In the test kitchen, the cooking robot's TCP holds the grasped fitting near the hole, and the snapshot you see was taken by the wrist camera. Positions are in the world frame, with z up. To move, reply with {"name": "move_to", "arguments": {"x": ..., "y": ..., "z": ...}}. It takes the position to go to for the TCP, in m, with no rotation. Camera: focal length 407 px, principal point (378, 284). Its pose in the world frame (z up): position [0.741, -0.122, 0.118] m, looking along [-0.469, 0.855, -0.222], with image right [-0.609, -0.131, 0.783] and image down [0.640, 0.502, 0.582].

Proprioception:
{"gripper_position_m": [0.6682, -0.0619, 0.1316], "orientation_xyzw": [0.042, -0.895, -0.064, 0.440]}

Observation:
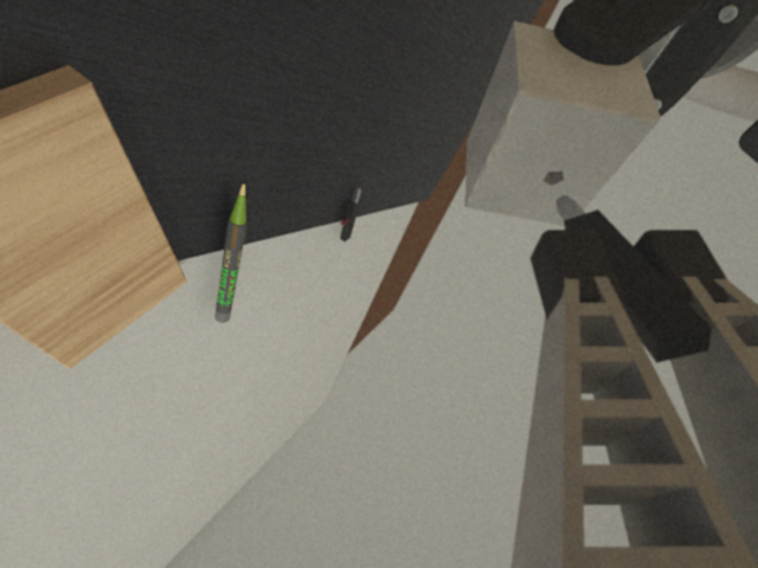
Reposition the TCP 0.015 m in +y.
{"name": "move_to", "arguments": {"x": 0.6682, "y": -0.0469, "z": 0.1316}}
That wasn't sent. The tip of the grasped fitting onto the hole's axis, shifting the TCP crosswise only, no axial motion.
{"name": "move_to", "arguments": {"x": 0.6685, "y": -0.0606, "z": 0.1311}}
